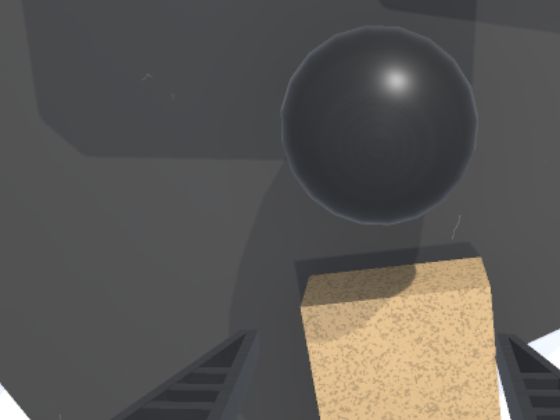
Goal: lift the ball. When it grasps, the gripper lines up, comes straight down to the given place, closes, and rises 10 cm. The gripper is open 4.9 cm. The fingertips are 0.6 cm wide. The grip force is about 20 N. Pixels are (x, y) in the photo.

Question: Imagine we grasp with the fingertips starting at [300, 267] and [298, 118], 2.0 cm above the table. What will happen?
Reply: A finger hits the ball on the way in.
